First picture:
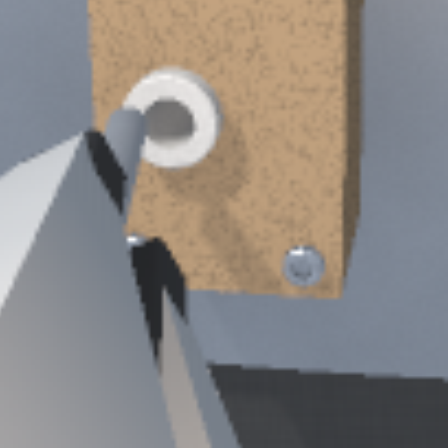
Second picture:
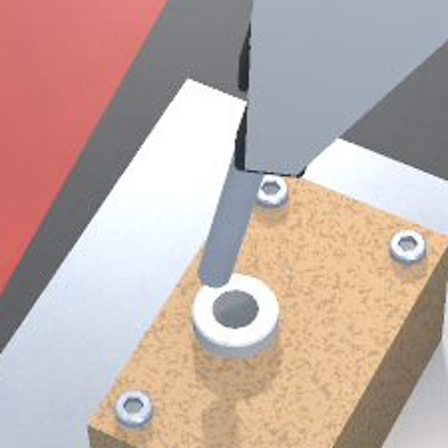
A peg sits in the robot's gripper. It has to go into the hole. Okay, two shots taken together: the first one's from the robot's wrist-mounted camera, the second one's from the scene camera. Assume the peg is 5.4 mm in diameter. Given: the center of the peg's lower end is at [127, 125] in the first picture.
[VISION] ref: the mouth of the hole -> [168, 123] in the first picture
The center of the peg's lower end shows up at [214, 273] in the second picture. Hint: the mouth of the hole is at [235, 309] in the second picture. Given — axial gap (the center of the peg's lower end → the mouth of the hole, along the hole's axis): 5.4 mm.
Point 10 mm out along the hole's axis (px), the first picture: [151, 149]
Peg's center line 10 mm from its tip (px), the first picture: [121, 147]
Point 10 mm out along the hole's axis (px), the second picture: [233, 274]
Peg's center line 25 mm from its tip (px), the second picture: [241, 187]
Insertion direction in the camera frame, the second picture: [0.05, 0.57, 0.82]
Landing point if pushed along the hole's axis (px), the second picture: [215, 292]
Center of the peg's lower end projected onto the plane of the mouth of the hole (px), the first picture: [137, 112]

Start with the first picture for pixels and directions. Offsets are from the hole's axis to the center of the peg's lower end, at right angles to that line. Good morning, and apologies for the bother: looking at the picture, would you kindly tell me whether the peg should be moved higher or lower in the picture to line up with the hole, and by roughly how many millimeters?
Lower, by 1.3 mm

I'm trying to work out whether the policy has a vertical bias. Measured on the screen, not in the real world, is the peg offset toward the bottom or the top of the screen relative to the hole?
Top

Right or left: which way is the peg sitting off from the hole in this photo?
left

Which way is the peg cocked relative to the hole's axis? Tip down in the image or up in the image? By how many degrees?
Down, 4 deg

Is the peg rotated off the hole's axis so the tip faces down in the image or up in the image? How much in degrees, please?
Down, 4 deg

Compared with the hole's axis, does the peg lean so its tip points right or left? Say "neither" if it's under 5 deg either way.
Left

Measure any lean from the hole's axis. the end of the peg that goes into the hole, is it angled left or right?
left
